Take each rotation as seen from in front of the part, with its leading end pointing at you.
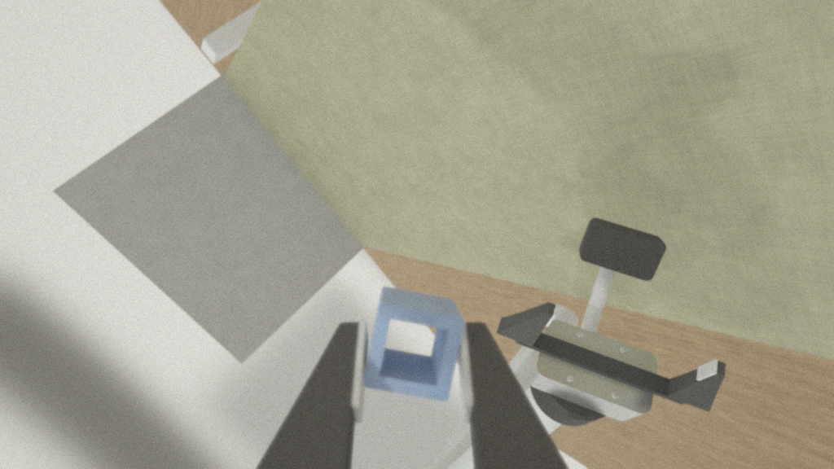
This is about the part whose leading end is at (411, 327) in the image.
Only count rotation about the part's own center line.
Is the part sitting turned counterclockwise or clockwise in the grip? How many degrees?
counterclockwise, 11°
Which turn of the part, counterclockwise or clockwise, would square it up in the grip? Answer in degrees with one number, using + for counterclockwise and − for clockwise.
-11
